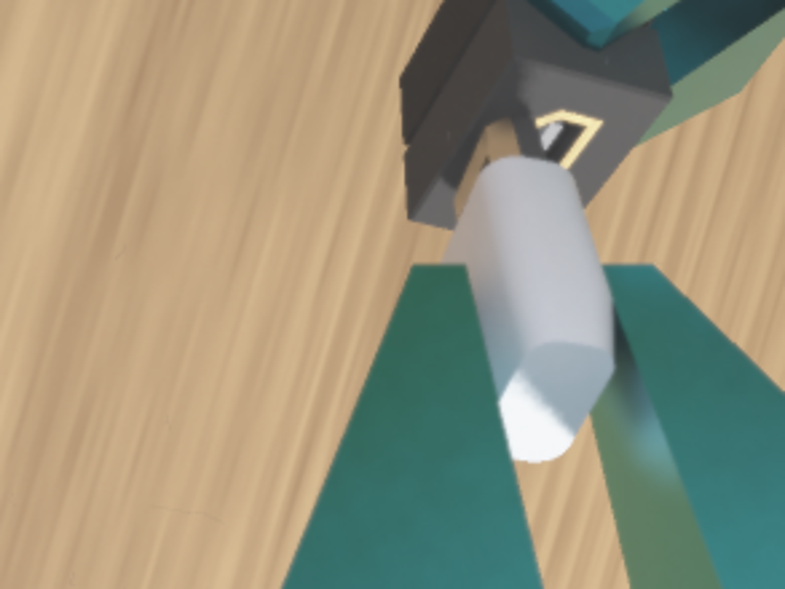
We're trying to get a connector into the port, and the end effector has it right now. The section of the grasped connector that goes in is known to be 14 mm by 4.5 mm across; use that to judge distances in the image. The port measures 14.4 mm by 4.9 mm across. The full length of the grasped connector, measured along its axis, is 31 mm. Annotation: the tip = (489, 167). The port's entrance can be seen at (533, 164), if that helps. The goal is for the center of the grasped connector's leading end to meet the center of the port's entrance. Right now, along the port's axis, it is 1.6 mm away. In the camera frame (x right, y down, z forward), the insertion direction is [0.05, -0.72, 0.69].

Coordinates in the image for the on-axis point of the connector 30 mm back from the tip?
(543, 391)
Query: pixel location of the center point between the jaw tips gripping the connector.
(521, 306)
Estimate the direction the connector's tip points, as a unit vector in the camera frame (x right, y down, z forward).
[0.01, -0.59, 0.80]
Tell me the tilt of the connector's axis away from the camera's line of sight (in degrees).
40°
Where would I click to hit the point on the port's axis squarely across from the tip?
(535, 176)
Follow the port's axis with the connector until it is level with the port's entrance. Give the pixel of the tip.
(488, 155)
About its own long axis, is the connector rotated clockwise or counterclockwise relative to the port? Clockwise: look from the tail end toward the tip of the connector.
counterclockwise
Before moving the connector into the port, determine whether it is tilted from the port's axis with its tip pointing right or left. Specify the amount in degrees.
left, 5°
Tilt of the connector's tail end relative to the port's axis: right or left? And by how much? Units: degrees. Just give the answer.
right, 5°
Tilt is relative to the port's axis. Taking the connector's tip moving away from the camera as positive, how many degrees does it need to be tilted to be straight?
-9°
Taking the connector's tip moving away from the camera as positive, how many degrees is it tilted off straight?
9°
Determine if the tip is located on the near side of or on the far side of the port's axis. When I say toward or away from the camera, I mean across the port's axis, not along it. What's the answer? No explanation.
near side
